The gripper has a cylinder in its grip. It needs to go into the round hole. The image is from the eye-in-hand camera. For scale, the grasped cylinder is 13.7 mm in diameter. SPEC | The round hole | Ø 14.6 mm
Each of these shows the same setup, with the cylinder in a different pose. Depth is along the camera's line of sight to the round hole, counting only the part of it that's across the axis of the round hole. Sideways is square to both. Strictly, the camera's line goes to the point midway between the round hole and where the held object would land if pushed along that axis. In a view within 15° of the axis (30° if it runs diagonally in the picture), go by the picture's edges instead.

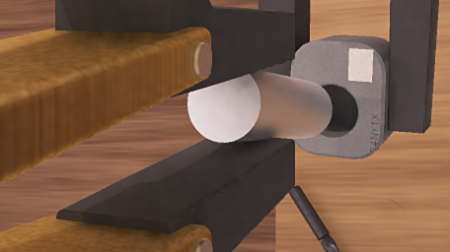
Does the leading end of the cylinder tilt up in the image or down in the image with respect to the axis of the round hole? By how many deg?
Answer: Down, 8 deg
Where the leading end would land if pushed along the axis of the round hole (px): (329, 95)

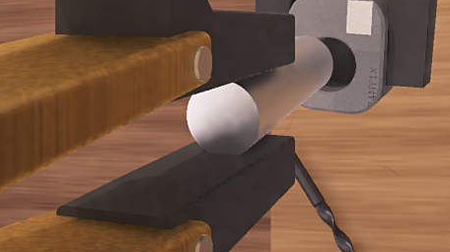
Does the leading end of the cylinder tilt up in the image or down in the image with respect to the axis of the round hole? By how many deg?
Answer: Up, 3 deg
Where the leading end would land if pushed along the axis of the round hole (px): (324, 55)

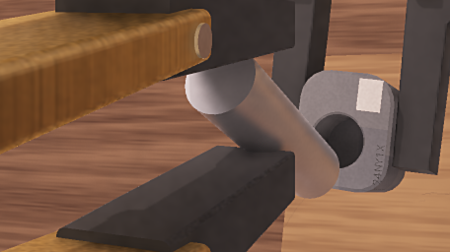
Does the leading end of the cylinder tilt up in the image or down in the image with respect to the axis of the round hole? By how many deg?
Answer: Down, 15 deg
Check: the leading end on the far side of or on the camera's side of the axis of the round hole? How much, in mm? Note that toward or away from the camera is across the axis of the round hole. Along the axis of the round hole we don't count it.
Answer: Camera's side, 2.3 mm
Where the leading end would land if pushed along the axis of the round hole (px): (340, 172)

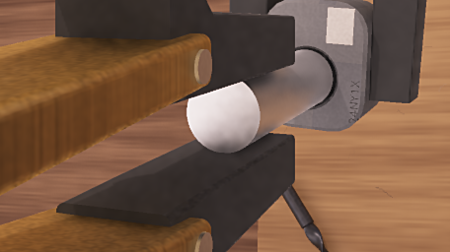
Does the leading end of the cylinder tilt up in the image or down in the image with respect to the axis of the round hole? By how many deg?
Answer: 0 deg
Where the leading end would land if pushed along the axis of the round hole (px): (306, 77)

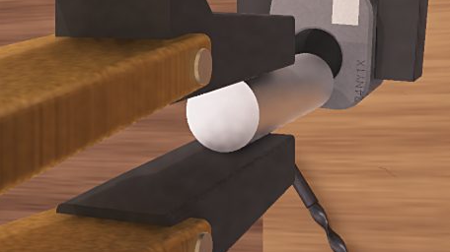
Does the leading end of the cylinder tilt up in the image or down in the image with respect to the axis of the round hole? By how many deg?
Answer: Down, 2 deg
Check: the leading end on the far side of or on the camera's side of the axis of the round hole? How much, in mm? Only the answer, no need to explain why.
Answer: Far side, 2.5 mm
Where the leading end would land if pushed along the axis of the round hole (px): (312, 78)

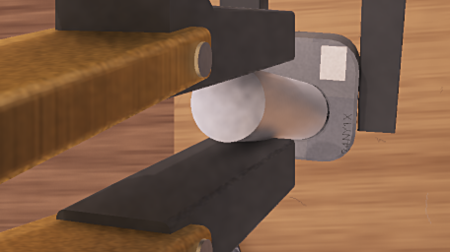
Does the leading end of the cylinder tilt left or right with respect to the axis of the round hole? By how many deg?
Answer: Right, 9 deg
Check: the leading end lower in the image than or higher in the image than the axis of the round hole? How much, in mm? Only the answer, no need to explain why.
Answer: Higher, 2.5 mm
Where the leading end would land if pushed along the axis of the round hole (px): (303, 102)

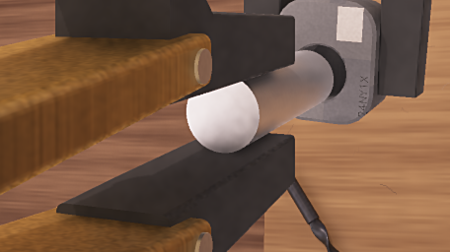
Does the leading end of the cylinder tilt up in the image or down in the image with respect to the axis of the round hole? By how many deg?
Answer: 0 deg
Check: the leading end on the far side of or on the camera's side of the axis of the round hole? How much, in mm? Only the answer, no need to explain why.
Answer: 0.0 mm
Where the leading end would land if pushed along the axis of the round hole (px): (318, 73)

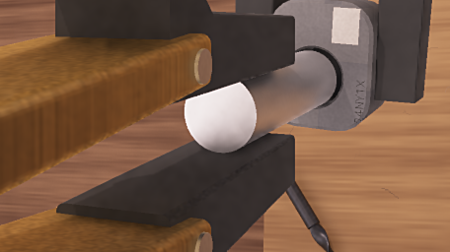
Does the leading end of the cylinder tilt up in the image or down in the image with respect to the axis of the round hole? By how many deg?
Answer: 0 deg
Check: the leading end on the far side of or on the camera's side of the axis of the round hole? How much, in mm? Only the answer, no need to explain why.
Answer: Far side, 0.1 mm
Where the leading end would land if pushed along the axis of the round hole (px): (311, 77)
